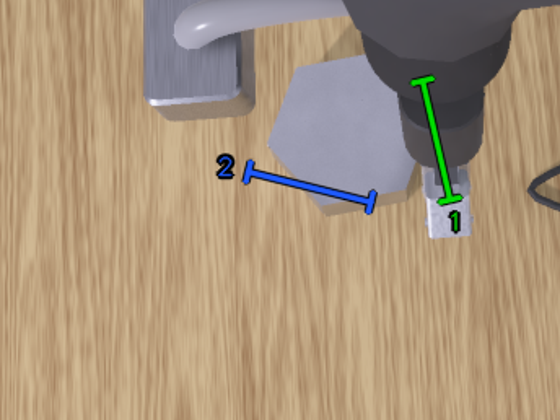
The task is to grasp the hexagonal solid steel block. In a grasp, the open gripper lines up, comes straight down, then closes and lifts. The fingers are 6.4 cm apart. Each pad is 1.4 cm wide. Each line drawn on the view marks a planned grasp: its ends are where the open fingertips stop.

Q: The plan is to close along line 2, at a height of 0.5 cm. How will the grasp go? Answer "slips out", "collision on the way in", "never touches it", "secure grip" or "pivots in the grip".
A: collision on the way in
